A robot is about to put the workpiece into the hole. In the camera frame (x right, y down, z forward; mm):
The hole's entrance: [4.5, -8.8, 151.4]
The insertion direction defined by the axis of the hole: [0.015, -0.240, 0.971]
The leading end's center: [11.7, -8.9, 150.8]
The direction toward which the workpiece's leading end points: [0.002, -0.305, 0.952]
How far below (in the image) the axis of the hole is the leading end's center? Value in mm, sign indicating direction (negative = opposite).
-0.3
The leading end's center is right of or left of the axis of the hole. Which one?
Right
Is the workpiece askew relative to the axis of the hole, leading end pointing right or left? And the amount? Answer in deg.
Left, 1°
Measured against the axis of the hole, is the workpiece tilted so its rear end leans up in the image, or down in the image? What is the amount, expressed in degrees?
Down, 4°
